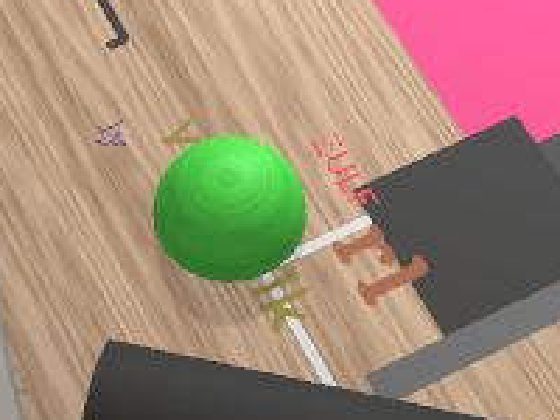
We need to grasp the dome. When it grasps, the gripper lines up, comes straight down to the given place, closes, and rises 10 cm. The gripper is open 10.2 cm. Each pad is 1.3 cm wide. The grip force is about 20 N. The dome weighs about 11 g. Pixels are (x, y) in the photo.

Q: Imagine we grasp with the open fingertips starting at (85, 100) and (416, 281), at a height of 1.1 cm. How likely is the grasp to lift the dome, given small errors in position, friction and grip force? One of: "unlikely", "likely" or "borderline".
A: borderline
